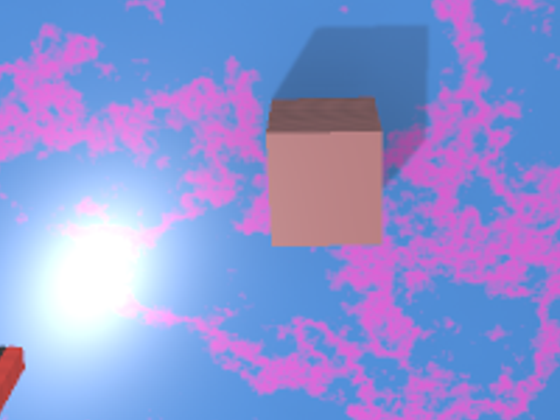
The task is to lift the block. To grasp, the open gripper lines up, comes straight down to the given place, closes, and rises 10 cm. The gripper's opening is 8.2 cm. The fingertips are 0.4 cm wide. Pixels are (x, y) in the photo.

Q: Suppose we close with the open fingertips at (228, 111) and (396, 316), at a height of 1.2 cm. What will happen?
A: It slips out as the fingers close.
